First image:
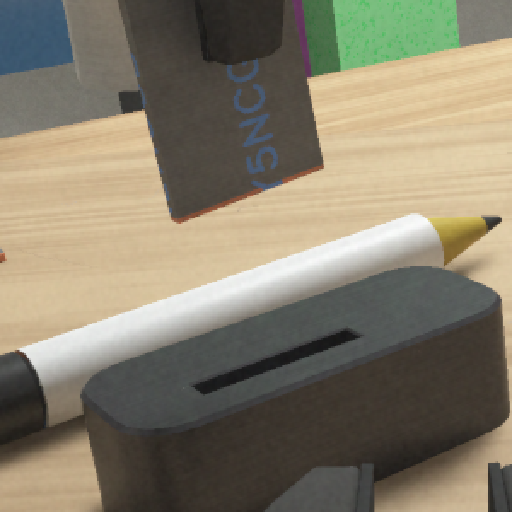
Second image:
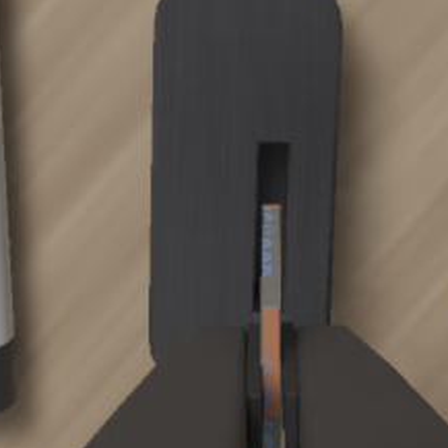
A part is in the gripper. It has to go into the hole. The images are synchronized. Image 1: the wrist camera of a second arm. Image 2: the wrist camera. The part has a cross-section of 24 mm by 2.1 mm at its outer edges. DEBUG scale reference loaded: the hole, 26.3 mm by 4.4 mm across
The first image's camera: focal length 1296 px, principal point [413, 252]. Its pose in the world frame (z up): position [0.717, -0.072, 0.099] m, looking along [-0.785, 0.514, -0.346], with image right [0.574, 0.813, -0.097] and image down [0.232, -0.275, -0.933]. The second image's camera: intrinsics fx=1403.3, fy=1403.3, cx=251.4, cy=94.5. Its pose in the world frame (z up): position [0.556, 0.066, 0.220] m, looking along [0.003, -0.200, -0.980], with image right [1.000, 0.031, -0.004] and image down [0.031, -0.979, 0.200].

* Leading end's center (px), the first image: [250, 194]
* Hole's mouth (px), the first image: [278, 359]
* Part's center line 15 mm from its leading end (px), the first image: [227, 90]
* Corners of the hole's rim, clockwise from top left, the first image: [190, 383], [345, 327], [361, 335], [204, 393]
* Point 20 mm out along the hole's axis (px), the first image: [259, 231]
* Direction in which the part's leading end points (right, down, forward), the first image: [0.16, 0.92, 0.37]
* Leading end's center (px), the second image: [272, 291]
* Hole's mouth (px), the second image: [271, 230]
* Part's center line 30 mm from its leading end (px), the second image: [271, 400]
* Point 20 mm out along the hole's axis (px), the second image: [272, 273]
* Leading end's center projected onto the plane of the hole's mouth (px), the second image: [270, 233]
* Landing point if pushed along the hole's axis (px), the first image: [274, 360]
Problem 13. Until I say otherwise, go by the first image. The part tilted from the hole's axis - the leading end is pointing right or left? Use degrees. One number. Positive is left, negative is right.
-4
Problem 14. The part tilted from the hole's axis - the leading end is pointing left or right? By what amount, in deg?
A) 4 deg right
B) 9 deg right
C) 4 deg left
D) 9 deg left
A
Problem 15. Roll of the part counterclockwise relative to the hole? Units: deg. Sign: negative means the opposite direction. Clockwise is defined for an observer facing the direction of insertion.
2
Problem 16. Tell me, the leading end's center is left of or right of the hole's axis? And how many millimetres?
Left, 1 mm
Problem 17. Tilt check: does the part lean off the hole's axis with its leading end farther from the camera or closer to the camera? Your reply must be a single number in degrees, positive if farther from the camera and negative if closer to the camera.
1
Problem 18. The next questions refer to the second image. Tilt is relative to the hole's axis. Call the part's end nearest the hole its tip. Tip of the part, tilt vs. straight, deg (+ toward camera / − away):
4°
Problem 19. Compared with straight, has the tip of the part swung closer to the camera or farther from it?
closer
